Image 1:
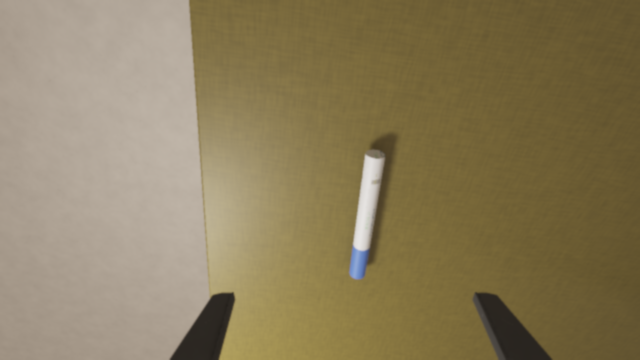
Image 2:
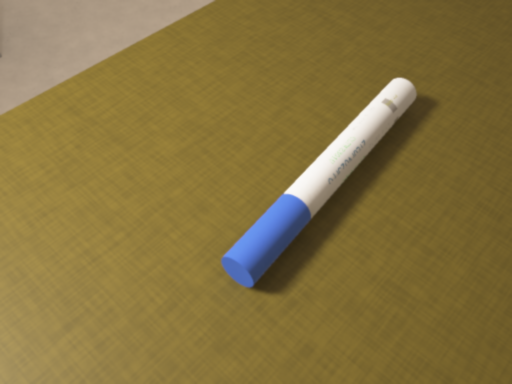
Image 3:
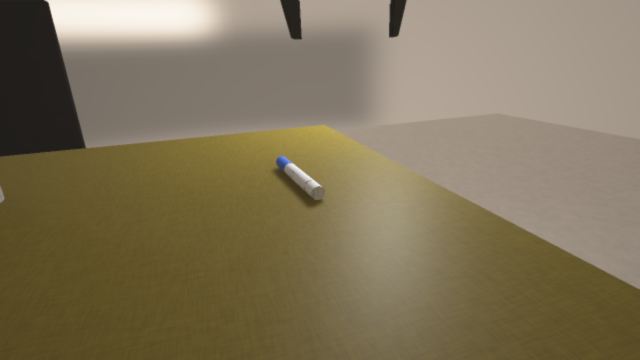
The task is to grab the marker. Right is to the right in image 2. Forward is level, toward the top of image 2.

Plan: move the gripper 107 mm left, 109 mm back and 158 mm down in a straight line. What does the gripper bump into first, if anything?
The marker
